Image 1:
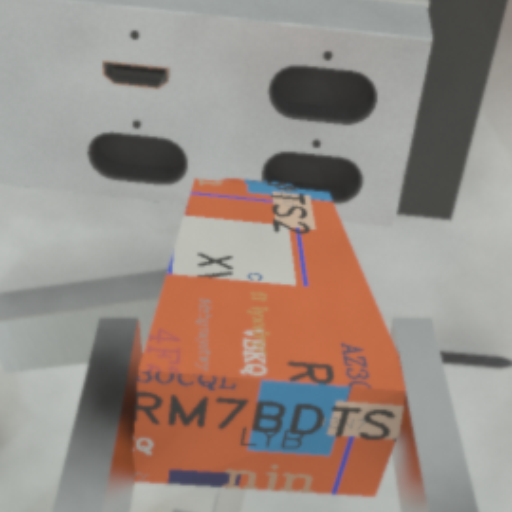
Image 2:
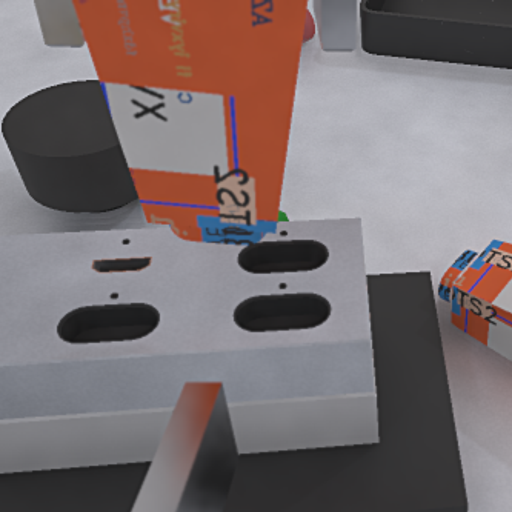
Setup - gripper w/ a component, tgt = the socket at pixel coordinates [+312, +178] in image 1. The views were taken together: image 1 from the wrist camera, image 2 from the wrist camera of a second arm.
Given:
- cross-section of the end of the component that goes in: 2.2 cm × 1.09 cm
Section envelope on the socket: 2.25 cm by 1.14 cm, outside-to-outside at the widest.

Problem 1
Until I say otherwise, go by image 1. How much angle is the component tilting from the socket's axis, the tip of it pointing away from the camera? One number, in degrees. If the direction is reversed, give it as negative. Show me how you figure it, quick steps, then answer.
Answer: If it were straight, the component would be seen about 33° from end-on
It's seen about 34° from end-on
Its back end leans 34 - 33 = 1° farther from the camera, so its tip points closer to the camera
Answer: -1
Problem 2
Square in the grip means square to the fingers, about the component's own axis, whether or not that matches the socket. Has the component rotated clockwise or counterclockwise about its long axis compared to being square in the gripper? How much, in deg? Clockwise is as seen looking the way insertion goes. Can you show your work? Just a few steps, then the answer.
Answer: Across its tip, its midline runs from (207, 196) to (303, 206)
Square in the fingers, that would run from (206, 202) to (304, 200)
So it's rolled about 8° clockwise
Answer: Clockwise, 8°
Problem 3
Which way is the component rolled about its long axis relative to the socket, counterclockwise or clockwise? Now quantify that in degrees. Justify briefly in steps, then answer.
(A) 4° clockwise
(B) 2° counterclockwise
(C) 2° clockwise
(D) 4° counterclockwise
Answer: Across its tip, its midline runs from (207, 196) to (303, 206)
Matched to the socket, that would run from (206, 199) to (304, 203)
So it's rolled about 4° clockwise
Answer: A
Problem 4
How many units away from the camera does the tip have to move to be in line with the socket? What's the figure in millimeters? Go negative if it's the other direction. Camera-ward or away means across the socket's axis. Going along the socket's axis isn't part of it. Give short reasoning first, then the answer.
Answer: Image 1: tip at (255, 201), socket at (312, 178)
Image 2: tip at (219, 228), socket at (282, 311)
Let g be the gap along the axis, d the offset away from image 1's camera, and s the offset to the right in image 1
s ≈ -11.9 mm
In image 1 it looks 5.7 mm out along the axis: 0.51 g + 0.86 d + 0.05 s = 5.7
In image 2 it looks 21.1 mm out along the axis: 0.72 g - 0.69 d - 0.1 s = 21.1
Solving: g = 22.1 mm, d = -5.8 mm
Answer: 5.8
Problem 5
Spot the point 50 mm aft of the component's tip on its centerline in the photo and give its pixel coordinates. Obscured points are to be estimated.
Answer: (263, 367)
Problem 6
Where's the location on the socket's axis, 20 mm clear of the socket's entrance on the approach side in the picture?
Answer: (308, 225)
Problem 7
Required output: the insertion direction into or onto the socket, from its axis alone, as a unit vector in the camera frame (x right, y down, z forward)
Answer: [0.08, -0.63, 0.77]
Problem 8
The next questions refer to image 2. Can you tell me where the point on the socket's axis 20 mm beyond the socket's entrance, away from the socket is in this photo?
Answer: (271, 249)
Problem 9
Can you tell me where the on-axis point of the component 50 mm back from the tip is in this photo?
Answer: (203, 16)
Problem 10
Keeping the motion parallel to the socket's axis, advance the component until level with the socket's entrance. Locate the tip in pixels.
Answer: (235, 298)
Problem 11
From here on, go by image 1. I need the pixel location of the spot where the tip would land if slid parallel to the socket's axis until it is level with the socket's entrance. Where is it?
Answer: (264, 150)
